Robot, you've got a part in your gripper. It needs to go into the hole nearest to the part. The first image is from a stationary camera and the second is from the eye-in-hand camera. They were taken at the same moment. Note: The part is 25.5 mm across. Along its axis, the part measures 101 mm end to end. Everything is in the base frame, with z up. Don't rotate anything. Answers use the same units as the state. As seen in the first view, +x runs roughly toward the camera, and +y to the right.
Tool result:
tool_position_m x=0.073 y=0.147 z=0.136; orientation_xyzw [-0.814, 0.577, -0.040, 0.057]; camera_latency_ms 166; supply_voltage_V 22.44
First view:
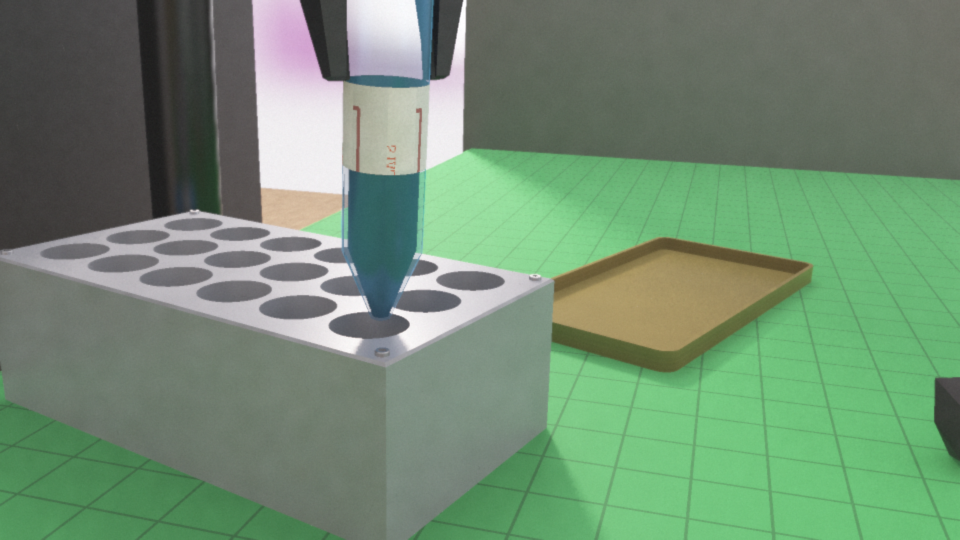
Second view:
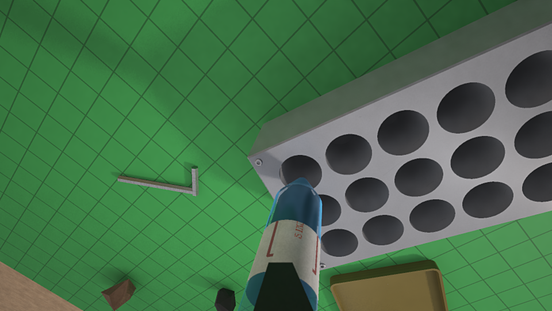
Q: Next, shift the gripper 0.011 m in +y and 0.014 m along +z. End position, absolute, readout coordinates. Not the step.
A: x=0.073 y=0.158 z=0.150
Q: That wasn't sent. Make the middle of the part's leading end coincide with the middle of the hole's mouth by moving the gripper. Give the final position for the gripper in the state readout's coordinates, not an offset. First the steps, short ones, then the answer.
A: Now at x=0.073 y=0.147 z=0.136
Move by x=0.003 y=-0.004 z=-0.002
x: 0.073 + 0.003 = 0.076
y: 0.147 - 0.004 = 0.143
z: 0.136 - 0.002 = 0.134
Answer: x=0.076 y=0.143 z=0.134
